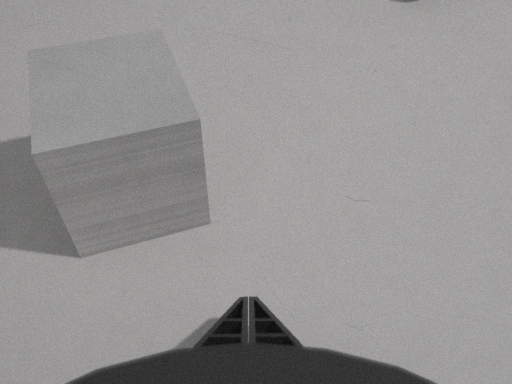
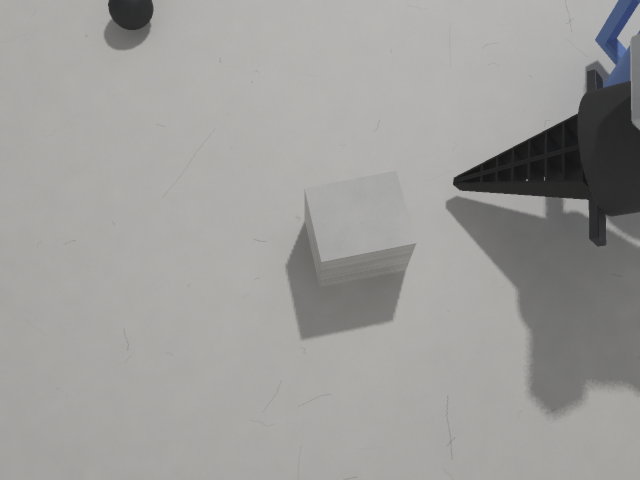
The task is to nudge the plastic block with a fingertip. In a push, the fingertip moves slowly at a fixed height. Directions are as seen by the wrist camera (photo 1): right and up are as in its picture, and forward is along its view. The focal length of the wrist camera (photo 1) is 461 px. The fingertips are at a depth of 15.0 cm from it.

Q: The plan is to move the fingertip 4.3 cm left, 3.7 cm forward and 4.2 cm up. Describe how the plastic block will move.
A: It slides along with almost no turn.

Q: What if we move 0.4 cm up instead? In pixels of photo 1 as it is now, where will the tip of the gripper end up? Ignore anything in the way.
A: (248, 298)
